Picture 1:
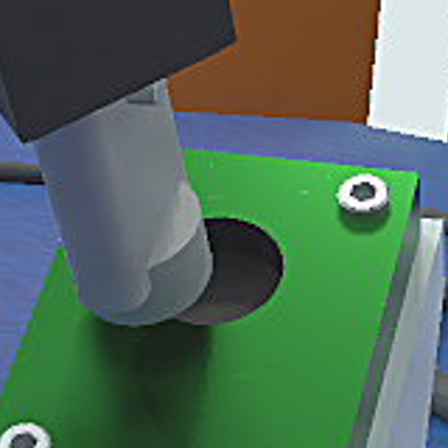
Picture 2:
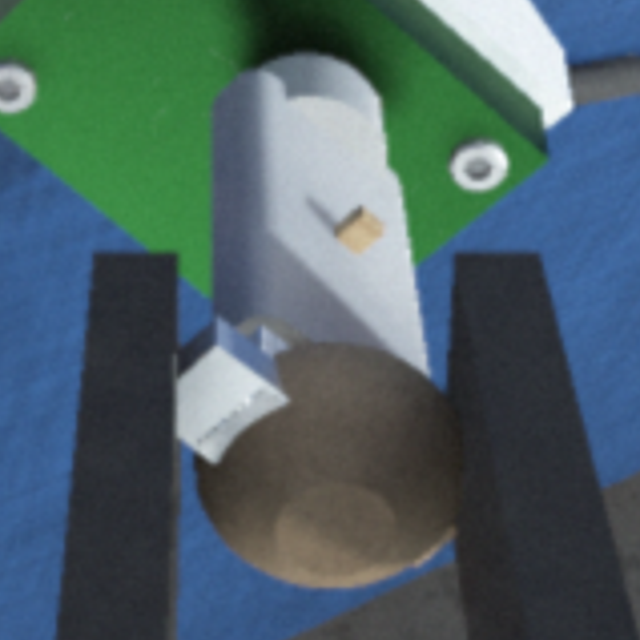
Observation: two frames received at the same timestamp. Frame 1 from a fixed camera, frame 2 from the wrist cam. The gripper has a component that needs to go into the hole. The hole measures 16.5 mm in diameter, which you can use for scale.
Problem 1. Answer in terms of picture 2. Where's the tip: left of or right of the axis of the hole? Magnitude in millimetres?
right, 0.1 mm
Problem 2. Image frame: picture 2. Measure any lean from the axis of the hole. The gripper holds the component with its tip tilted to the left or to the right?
The tip is tilted to the left.
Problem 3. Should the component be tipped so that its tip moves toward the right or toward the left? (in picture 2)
Its tip should move toward the right.
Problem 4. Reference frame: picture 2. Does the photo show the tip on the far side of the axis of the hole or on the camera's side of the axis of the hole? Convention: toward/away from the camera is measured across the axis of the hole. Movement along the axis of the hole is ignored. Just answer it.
camera's side
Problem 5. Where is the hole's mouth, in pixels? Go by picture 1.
(213, 269)
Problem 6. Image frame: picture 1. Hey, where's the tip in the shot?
(144, 276)
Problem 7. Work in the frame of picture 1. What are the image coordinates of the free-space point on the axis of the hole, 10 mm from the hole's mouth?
(204, 212)
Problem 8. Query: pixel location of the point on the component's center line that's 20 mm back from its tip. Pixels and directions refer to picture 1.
(111, 148)
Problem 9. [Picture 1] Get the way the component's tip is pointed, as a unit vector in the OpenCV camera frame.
[0.20, 0.64, 0.74]
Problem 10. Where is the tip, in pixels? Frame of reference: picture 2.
(304, 117)
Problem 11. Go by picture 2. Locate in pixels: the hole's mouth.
(300, 162)
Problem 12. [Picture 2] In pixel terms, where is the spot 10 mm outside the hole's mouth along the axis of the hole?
(296, 216)
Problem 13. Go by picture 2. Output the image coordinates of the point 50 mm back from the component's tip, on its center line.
(329, 444)
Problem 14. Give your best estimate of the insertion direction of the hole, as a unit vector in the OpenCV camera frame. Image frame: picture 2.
[0.08, -0.42, 0.91]
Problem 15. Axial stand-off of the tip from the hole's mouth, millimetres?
3.9 mm
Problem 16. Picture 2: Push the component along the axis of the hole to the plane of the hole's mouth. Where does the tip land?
(305, 97)
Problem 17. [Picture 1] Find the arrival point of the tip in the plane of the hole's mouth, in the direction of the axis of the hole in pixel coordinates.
(148, 298)
